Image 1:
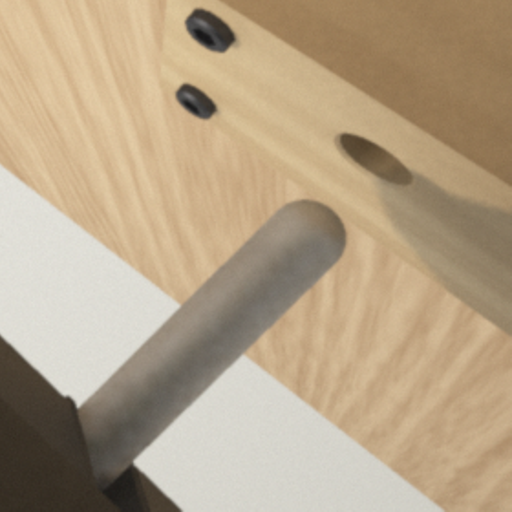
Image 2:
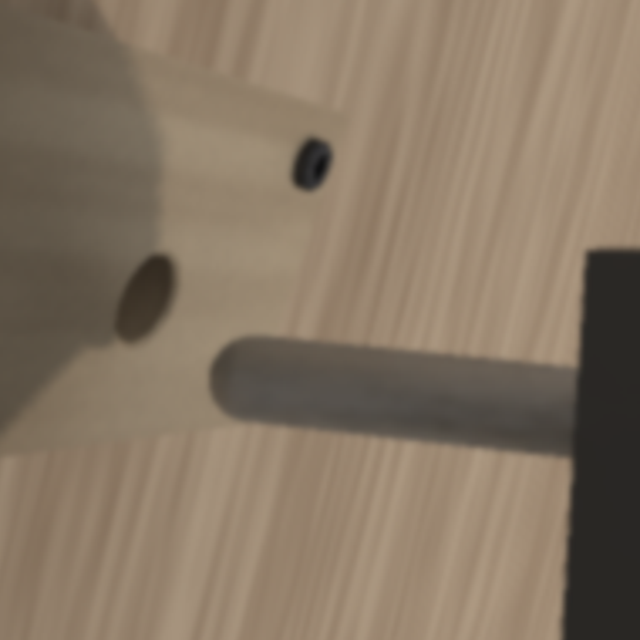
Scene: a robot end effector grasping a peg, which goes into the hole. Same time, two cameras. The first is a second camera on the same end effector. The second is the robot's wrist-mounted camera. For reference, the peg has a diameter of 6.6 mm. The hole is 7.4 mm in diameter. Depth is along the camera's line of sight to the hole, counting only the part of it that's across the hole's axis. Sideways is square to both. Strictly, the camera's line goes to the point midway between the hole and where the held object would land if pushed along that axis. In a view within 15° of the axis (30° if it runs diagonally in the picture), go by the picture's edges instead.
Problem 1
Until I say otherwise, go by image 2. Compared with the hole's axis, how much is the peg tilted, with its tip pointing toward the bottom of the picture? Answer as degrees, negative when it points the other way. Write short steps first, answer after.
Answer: Tip at (212, 373)
20 mm back along its center line: (461, 400)
If it were straight, that would be at (440, 463)
The difference has a component of 66.9 px toward the top of the picture
At about 14.16 px/mm, that's 66.9 / 14.16 = 4.7 mm
Its tail end leans asin(4.7 / 20) = 14° that way, so its tip points toward the bottom of the picture
So: 14
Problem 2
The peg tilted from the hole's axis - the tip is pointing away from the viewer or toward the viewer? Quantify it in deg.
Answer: Toward, 4°
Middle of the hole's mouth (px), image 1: (373, 161)
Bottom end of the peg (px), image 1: (332, 210)
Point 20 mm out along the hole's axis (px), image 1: (243, 324)
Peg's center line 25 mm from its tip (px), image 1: (137, 402)
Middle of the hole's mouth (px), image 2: (148, 299)
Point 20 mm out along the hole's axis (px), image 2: (366, 383)
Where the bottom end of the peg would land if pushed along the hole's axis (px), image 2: (135, 343)
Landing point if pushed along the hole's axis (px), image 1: (381, 149)
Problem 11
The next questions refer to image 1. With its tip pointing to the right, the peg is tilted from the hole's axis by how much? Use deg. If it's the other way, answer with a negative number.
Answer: 6
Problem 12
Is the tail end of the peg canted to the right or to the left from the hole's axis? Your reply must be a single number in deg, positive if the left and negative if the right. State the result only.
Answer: 6
